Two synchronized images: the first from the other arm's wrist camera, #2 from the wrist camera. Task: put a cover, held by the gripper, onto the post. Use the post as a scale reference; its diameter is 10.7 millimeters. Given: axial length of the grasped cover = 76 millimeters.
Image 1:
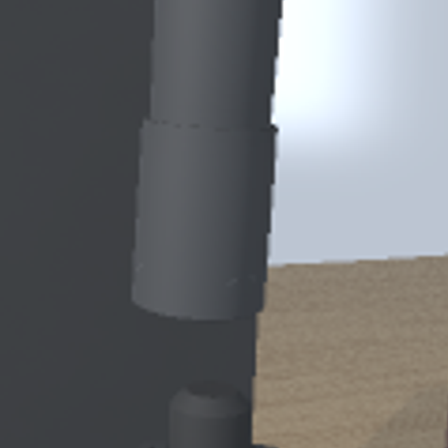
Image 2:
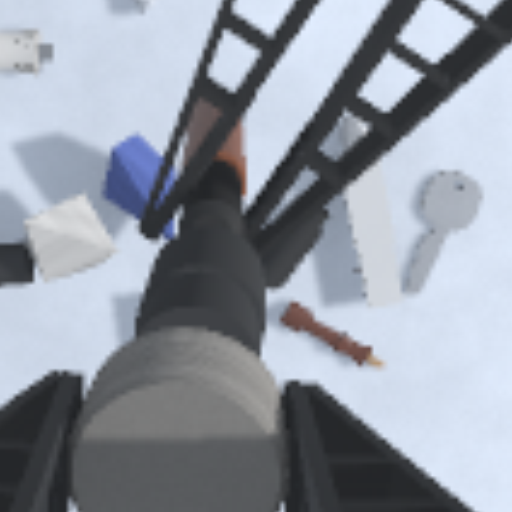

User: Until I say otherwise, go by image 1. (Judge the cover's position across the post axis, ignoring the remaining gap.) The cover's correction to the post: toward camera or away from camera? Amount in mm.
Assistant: Toward camera, 4.0 mm.

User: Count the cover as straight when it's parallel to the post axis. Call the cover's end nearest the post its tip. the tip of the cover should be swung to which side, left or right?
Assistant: right

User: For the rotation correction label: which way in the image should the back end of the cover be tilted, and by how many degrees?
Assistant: Left, 2.3°

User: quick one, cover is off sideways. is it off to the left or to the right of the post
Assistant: to the left
